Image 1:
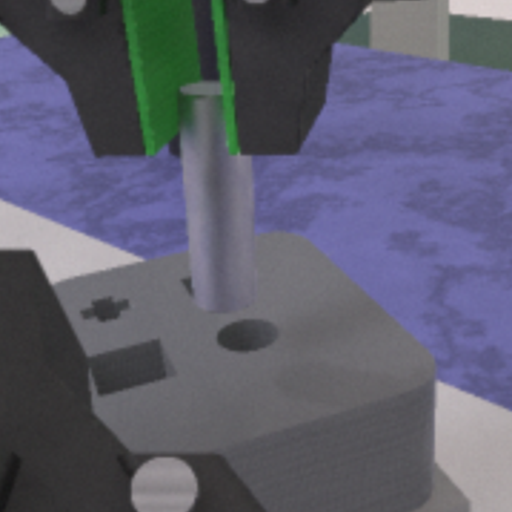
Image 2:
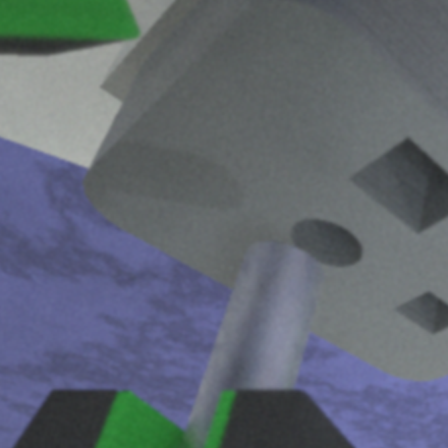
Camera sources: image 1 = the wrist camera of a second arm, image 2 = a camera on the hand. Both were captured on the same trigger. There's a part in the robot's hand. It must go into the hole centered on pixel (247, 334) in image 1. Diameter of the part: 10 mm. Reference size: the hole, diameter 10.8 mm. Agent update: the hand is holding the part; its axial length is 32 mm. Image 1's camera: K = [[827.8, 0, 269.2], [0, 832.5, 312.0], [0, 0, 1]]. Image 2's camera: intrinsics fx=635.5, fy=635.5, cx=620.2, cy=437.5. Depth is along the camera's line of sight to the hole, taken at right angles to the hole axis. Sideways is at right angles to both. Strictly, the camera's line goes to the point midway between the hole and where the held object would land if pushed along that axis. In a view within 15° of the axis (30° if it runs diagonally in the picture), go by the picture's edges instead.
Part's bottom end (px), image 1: (225, 300)
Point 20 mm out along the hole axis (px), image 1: (235, 226)
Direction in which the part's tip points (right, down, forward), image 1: [0.03, 0.89, 0.45]
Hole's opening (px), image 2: (327, 244)
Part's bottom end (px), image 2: (287, 262)
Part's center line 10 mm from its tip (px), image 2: (268, 322)
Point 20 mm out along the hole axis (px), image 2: (299, 348)
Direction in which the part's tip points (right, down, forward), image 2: [0.04, -0.92, 0.39]
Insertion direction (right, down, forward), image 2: [0.00, -0.90, 0.44]
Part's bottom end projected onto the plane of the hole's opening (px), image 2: (304, 202)
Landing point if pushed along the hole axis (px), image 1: (233, 362)
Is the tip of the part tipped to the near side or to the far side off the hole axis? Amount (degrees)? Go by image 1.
Near side, 2°
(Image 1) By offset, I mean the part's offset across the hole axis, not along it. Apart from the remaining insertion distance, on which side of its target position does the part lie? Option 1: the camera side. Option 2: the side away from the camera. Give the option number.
1
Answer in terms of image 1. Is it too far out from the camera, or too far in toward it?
Too far in toward the camera, 8.2 mm.
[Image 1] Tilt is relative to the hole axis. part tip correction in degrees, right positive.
3
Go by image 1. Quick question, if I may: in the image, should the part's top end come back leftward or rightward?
It should come back 3° leftward.
